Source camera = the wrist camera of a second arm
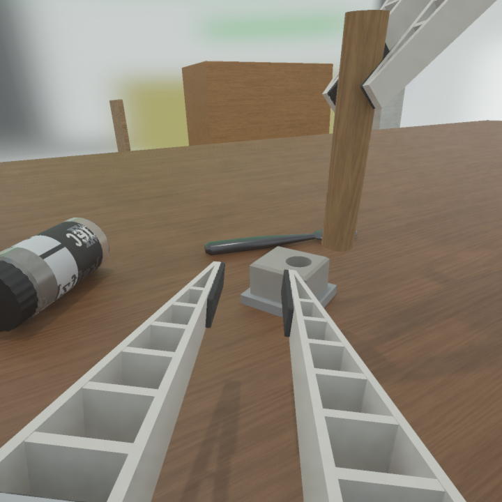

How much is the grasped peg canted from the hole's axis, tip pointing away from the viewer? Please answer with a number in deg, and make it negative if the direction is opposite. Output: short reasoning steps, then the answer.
If it were straight, the grasped peg would be seen about 68° from end-on
It's seen about 63° from end-on
Its upper end leans 68 - 63 = 5° toward the viewer, so its tip points away from the viewer
So: +5
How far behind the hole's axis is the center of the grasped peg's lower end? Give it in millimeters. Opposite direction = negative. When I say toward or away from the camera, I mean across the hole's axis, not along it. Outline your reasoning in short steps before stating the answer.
Tip at [337, 243], hole at [298, 261]
Gap along the axis ≈ 24.0 mm
Pushed straight in, it lands at [334, 287]
Its miss has a component of 24.1 px toward the viewer
Scale that way ≈ 0.83 px/mm
Offset = 24.1 / 0.83 = 29.0 mm
So: -29.0
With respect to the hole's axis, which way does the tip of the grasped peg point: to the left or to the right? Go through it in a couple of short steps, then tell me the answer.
Tip at [337, 243]
50 mm back along its center line: [351, 135]
If it were straight, that would be at [345, 133]
The difference has a component of 4.8 px to the right
At about 2.5 px/mm, that's 4.8 / 2.5 = 1.9 mm
Its upper end leans asin(1.9 / 50) = 2° that way, so its tip points to the left
So: left
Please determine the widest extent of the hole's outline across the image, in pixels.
26 px
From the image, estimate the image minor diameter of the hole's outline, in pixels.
11 px
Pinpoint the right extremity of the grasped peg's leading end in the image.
[353, 245]
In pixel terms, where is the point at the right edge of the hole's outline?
[311, 262]
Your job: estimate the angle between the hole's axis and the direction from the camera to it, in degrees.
65°
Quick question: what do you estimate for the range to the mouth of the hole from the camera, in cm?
20.8 cm
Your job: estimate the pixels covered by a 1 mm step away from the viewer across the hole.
0.7
